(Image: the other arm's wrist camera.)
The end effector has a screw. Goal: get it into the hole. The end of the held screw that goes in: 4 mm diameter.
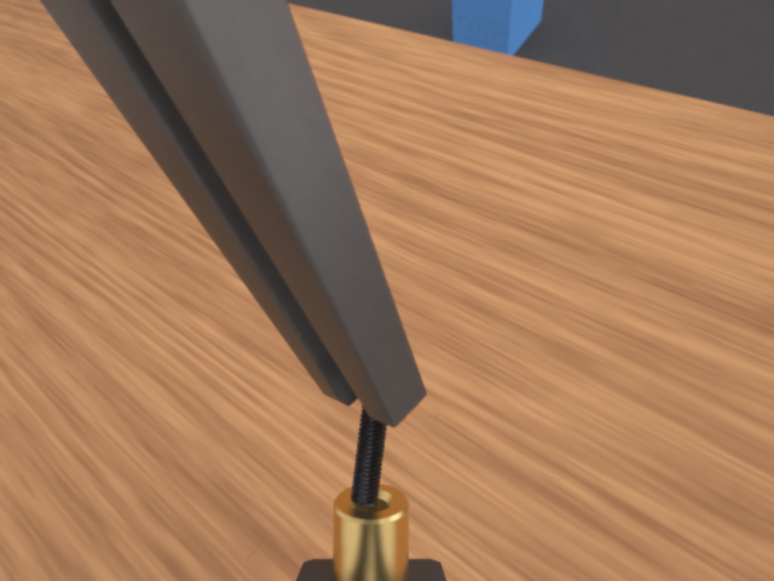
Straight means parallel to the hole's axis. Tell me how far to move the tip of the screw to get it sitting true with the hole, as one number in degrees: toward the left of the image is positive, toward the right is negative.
-7°
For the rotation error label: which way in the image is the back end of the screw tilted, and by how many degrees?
Right, 7°
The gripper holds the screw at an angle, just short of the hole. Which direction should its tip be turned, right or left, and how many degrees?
Right, 7 degrees
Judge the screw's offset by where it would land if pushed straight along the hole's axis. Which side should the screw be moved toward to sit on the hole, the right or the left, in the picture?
right
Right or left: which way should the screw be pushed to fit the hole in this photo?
It should be pushed to the right.
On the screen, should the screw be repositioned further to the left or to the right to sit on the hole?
It should be repositioned further to the right.
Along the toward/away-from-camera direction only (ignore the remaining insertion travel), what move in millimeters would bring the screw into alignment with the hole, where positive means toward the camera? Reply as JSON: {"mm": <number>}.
{"mm": -1}
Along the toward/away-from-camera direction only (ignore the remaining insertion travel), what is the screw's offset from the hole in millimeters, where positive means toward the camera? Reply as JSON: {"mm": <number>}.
{"mm": 1}
